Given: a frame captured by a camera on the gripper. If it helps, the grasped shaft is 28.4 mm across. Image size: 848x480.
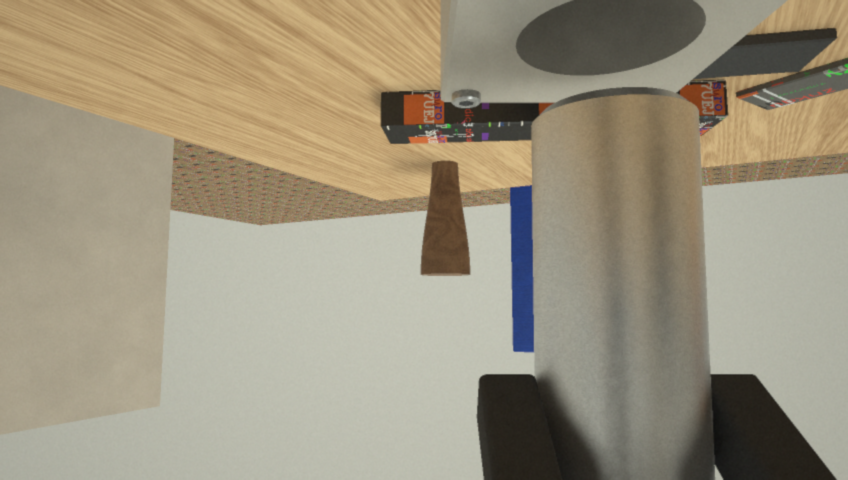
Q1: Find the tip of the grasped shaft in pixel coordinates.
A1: [611, 112]
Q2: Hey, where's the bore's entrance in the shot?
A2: [606, 39]
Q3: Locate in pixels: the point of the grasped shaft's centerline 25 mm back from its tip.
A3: [614, 249]
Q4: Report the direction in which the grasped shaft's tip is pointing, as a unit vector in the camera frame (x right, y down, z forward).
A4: [0.01, -0.99, 0.10]
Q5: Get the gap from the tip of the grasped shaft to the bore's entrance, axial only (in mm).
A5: 12.1
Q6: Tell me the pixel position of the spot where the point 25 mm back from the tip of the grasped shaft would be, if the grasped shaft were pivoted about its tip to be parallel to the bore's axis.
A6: [616, 249]
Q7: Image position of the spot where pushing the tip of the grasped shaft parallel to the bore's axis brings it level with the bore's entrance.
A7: [608, 48]
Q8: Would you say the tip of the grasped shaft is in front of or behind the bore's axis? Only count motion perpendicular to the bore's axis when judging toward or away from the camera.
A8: behind
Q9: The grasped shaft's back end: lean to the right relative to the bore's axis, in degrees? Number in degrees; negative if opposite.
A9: -1
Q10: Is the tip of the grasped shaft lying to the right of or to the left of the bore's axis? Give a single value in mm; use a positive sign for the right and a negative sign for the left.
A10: 0.3
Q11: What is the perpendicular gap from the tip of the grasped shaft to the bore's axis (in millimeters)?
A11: 3.7
